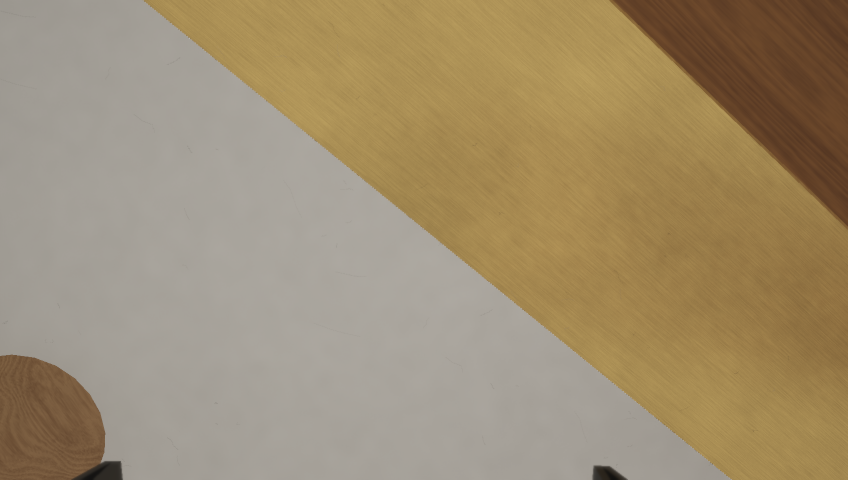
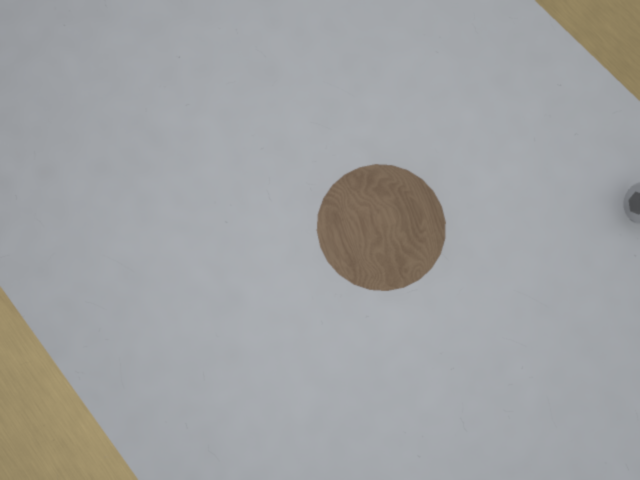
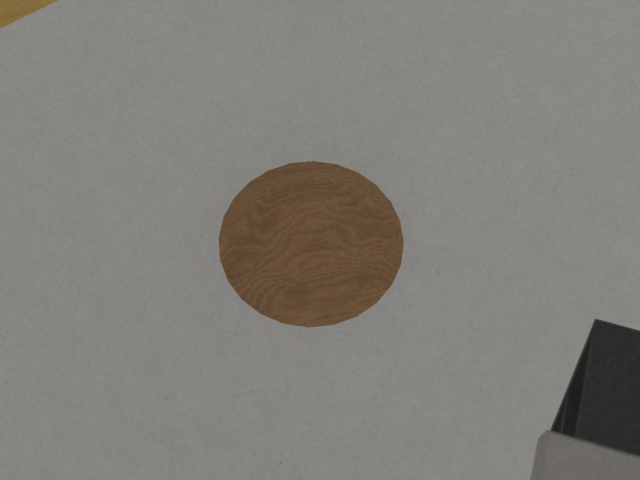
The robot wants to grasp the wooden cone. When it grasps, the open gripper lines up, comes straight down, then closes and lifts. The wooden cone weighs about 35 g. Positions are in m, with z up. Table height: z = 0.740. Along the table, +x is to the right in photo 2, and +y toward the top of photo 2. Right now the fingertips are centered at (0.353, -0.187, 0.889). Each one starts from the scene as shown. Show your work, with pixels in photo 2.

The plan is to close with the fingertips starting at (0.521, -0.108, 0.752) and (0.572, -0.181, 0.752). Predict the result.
Open fingertips: (336, 167) and (425, 287)
Their height above the table: 0.012 m
Way in: clear.
The fingers overlap it by 0.017 m from their tips.
They meet a corner or a slope.
That's too steep for friction to hold.
Answer: It slips out of the fingers as they lift.

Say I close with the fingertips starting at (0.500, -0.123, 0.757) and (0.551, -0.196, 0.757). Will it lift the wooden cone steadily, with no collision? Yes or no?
Open fingertips: (301, 190) and (391, 314)
Their height above the table: 0.017 m
Way in: clear.
Between the pads: nothing. They close 0.006 m short of it.
Answer: No
